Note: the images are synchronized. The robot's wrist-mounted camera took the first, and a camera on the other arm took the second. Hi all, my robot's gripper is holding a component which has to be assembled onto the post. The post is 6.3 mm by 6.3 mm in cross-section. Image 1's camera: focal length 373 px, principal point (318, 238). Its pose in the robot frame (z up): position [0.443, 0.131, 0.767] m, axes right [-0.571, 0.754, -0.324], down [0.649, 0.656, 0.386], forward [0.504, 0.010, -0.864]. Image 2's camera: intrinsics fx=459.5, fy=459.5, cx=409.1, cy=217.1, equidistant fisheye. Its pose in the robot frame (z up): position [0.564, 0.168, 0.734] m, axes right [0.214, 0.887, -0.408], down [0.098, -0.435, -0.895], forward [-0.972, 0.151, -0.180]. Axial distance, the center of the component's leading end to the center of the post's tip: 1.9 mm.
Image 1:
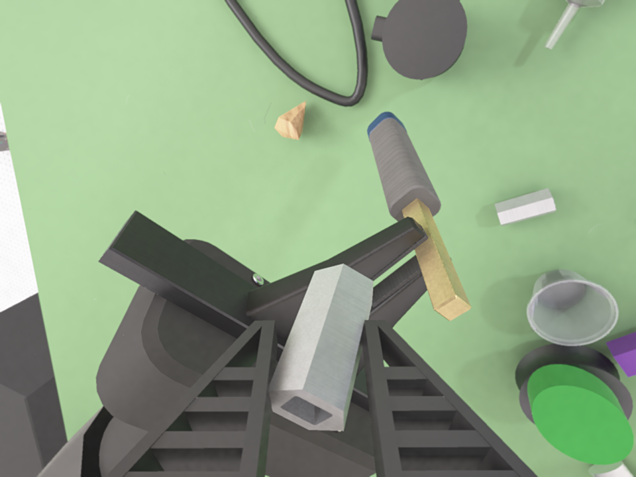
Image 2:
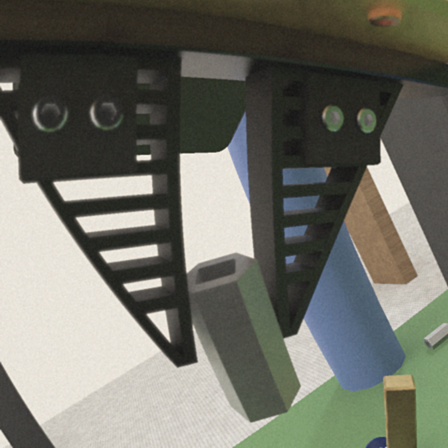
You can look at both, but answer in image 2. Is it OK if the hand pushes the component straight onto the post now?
Not yet. Swing the component's back end 11 degrees to the right and 13 degrees away from the viewer, pivoting on its leading end. Roll it 14 degrees clockwise, as seen from its back end. Shift the component 26.1 mm to the right and 7.4 mm away from the viewer. Then slide it straight on.
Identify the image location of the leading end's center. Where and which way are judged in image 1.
(343, 286)
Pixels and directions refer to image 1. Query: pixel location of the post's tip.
(453, 309)
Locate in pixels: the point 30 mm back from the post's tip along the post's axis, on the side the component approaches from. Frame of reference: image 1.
(505, 448)
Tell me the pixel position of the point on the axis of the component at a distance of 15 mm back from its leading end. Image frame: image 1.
(325, 347)
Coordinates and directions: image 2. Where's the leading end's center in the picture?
(266, 398)
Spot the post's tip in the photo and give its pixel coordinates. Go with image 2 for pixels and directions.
(399, 380)
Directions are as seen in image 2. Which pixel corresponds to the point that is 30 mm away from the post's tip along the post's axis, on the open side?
(394, 236)
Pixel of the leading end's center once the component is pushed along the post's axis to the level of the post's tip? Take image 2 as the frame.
(267, 406)
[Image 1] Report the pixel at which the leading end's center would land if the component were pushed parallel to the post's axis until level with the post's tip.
(343, 280)
